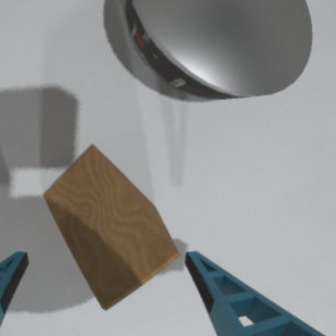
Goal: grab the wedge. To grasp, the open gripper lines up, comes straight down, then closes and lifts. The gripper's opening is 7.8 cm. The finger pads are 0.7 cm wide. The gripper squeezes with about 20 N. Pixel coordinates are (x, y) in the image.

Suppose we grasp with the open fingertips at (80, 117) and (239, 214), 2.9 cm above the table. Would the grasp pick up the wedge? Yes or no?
No
